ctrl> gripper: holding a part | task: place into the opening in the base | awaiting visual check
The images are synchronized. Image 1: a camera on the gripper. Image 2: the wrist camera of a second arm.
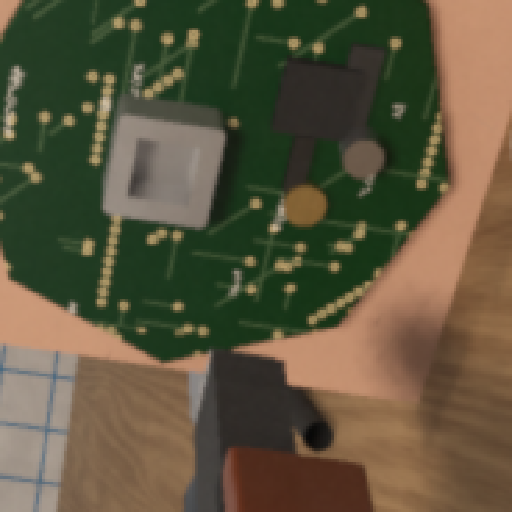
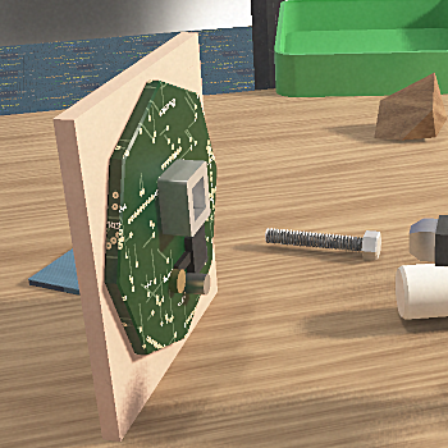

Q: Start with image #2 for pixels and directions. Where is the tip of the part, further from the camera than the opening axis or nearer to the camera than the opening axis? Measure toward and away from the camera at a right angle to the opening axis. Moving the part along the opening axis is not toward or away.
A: further
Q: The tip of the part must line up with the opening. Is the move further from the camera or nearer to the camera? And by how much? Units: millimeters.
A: nearer, 2.9 mm
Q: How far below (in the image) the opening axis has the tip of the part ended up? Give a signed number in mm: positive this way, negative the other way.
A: 5.7
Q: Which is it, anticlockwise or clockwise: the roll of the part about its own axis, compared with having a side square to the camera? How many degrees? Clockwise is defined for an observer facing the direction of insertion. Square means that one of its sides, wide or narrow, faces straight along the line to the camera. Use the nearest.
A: anticlockwise, 25.4°
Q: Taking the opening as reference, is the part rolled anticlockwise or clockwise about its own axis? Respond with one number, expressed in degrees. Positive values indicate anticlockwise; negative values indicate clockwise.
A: 0.0
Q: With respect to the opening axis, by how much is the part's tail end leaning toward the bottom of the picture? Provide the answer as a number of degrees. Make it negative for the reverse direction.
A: -1.5
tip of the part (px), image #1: (235, 369)
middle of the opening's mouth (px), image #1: (163, 172)
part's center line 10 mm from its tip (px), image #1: (239, 416)
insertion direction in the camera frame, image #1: [-0.01, -0.62, 0.78]
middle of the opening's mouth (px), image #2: (199, 198)
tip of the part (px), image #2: (409, 238)
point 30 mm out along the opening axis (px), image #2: (324, 207)
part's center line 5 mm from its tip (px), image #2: (432, 239)
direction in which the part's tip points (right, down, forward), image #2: [-0.98, -0.06, 0.20]
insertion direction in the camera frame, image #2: [-0.98, -0.08, 0.21]
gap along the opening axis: 49.5 mm
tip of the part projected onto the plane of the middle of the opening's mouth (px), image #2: (201, 223)
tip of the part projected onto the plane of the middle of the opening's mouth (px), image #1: (211, 178)
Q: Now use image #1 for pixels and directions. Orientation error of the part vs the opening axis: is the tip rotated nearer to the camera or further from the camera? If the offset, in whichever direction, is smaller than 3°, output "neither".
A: neither
